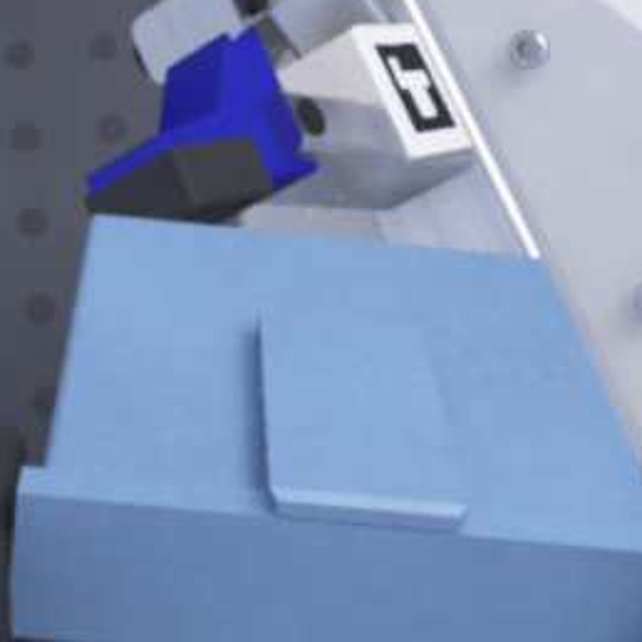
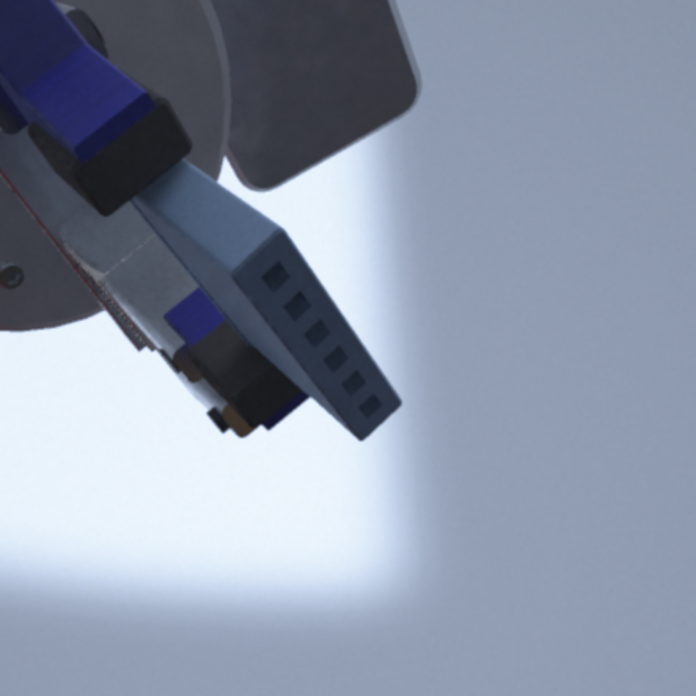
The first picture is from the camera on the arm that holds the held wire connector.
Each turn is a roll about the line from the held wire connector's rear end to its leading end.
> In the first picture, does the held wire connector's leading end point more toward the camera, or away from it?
Away
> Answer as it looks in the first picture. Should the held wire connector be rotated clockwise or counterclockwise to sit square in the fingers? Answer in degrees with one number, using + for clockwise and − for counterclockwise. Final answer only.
-5
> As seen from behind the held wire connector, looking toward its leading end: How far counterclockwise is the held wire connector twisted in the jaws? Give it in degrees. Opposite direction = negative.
-5
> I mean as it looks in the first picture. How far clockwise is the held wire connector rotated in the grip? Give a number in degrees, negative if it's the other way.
+5
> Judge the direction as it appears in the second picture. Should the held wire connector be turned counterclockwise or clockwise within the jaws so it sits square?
Clockwise
